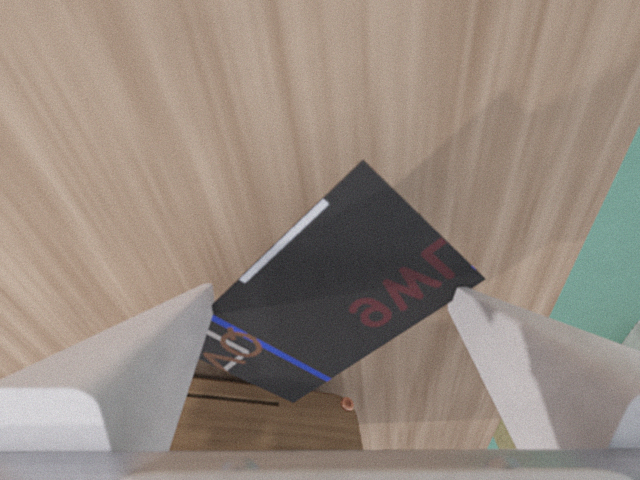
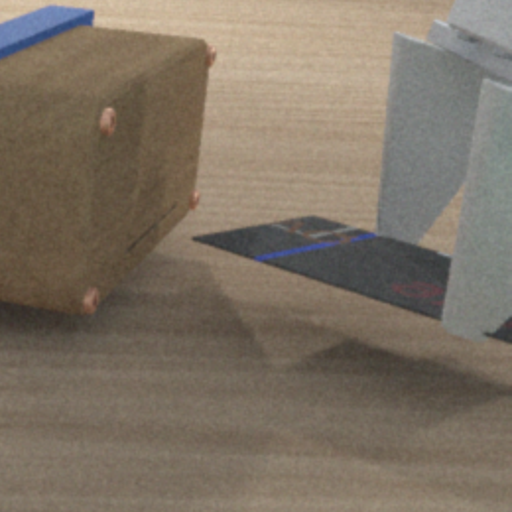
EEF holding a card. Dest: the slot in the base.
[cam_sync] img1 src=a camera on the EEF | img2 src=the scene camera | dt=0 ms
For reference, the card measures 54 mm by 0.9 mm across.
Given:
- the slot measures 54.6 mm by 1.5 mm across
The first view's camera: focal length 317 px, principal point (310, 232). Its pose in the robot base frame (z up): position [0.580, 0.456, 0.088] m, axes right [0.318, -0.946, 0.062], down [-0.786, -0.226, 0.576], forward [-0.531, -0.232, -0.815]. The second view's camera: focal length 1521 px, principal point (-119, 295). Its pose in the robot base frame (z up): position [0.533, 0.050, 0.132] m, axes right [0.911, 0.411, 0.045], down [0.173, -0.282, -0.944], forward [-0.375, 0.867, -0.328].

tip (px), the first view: (237, 376)
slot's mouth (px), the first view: (216, 397)
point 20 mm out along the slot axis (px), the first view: (224, 371)
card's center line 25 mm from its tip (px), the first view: (281, 342)
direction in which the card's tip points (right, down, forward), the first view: [-0.68, 0.63, 0.38]
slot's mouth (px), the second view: (152, 228)
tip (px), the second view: (254, 226)
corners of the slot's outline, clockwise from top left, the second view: (127, 250), (176, 203), (176, 208), (126, 256)
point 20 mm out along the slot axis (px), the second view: (225, 240)
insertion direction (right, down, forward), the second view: [-0.91, -0.17, 0.38]
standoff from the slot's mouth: 28 mm
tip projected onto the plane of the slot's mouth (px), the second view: (151, 210)
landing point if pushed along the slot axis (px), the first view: (224, 412)

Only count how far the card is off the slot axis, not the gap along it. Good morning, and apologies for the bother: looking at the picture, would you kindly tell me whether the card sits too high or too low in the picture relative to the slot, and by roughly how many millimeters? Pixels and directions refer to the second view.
Too high, by 5 mm

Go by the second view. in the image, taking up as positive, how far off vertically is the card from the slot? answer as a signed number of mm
+5 mm

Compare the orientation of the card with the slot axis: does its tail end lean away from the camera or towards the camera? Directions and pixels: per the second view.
towards

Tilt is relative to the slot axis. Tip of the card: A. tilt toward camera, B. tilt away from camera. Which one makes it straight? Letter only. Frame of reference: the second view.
A

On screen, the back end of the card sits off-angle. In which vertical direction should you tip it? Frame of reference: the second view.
Up

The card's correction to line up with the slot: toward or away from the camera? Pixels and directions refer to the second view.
Away

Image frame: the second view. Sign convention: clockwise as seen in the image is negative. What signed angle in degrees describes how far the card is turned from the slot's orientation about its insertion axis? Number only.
-3

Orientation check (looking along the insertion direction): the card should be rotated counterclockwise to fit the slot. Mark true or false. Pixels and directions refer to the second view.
True
